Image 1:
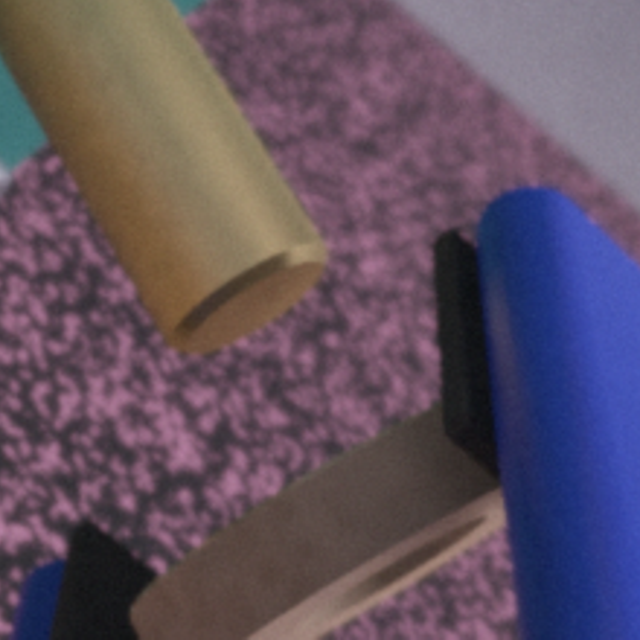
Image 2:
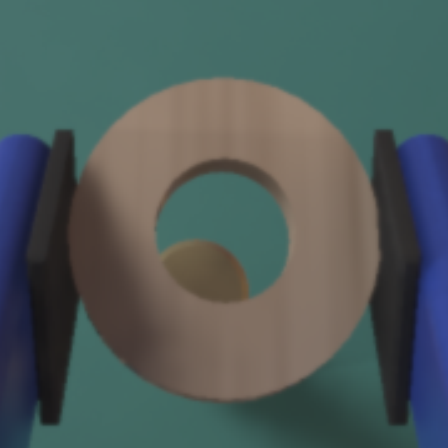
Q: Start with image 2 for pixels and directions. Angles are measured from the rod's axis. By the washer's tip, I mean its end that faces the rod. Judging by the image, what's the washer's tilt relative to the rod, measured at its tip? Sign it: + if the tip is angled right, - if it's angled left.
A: -3°

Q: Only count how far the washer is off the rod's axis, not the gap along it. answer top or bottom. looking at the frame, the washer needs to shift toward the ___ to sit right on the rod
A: bottom

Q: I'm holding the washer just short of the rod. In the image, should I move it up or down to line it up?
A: down

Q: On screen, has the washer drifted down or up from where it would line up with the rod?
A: Up

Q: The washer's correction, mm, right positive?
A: -2.4 mm

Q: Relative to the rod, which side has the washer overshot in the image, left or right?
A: Right

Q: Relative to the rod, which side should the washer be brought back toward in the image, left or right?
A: Left
